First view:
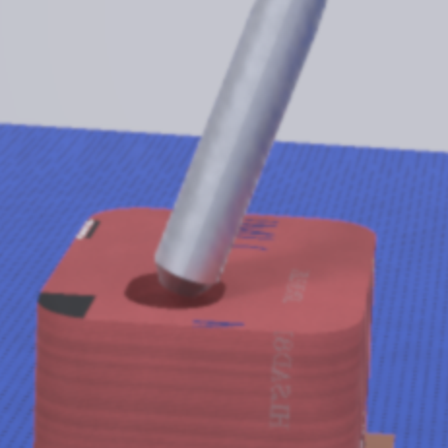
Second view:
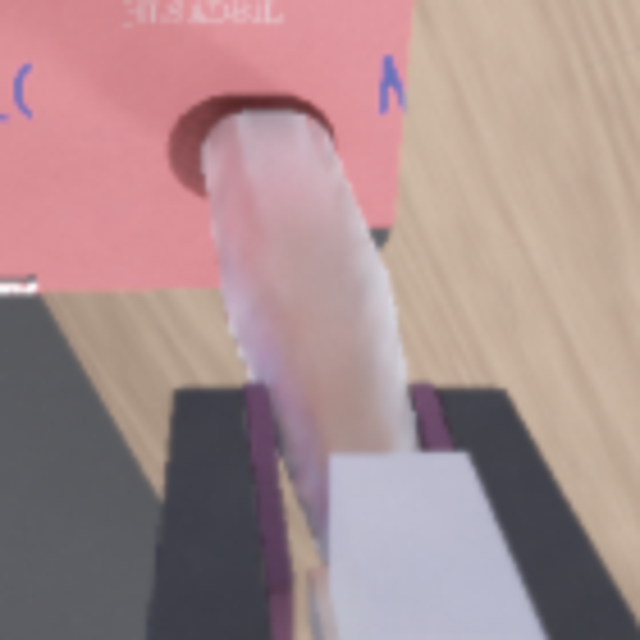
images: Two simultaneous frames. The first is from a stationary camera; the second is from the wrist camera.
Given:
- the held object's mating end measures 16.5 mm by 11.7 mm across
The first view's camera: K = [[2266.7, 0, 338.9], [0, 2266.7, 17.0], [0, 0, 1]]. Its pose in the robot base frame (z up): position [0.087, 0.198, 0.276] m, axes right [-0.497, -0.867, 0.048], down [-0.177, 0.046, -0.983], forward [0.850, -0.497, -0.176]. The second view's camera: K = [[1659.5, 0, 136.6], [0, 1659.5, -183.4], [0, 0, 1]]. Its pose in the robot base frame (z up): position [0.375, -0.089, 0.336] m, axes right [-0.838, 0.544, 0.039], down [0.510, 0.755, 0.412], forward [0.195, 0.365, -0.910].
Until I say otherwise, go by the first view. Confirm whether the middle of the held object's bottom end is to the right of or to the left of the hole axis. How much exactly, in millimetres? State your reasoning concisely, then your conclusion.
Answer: Leading end at (180, 285), hole at (175, 289)
Gap along the axis ≈ 1.3 mm
Pushed straight in, it lands at (179, 293)
Its miss has a component of 4.5 px to the right
Scale that way ≈ 5.79 px/mm
Offset = 4.5 / 5.79 = 0.8 mm
Final answer: right, 0.8 mm

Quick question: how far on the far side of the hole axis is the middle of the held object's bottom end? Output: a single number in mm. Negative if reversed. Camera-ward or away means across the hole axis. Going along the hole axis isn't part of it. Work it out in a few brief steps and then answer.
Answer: The first view: leading end at (180, 285), hole at (175, 289)
The second view: leading end at (265, 148), hole at (251, 148)
Let g be the gap along the axis, d the offset away from the first view's camera, and s the offset to the right in the first view
s ≈ 0.8 mm
In the first view it looks 0.7 mm out along the axis: 0.96 g + 0.29 d = 0.7
In the second view it looks 1.8 mm across the axis (right is positive): -1.0 d + 0.05 s = 1.8
Solving: g = 1.3 mm, d = -1.8 mm
Final answer: -1.8

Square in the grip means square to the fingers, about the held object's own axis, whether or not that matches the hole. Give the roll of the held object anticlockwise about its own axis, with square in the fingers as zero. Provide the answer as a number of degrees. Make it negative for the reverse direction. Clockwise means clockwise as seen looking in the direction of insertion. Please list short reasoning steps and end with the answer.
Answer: Across its leading end, its midline runs from (161, 278) to (199, 293)
Square in the fingers, that would run from (161, 278) to (199, 293)
So it's rolled about 0°
Final answer: 0

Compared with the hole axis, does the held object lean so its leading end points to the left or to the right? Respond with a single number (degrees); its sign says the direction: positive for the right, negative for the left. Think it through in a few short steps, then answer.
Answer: Leading end at (180, 285)
50 mm back along its center line: (284, 19)
If it were straight, that would be at (190, 0)
The difference has a component of 94.6 px to the right
At about 5.93 px/mm, that's 94.6 / 5.93 = 16.0 mm
Its tail end leans asin(16.0 / 50) = 19° that way, so its leading end points to the left
Final answer: -19
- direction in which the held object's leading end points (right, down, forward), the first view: [-0.36, 0.92, 0.15]
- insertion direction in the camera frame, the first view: [-0.05, 0.98, 0.18]
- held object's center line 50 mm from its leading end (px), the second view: (308, 300)
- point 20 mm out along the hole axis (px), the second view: (268, 249)
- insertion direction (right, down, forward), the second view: [-0.04, -0.41, 0.91]
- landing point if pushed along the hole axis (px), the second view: (264, 142)

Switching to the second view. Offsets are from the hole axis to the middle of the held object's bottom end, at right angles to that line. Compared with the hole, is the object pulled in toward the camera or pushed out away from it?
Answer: Pulled in

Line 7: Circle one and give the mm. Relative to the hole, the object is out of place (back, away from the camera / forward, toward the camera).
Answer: Forward, toward the camera, 0.7 mm

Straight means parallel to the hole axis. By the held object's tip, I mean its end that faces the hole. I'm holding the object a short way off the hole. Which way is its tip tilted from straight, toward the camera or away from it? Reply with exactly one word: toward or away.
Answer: away

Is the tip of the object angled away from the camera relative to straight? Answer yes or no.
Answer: yes
